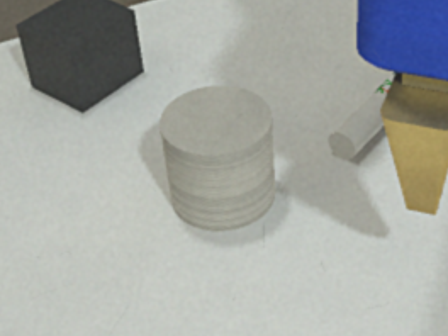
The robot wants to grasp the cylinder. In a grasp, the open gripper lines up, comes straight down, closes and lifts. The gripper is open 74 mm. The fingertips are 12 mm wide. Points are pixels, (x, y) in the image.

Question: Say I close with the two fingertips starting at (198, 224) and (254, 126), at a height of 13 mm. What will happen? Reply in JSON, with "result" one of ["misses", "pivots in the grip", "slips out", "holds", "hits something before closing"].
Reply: {"result": "holds"}
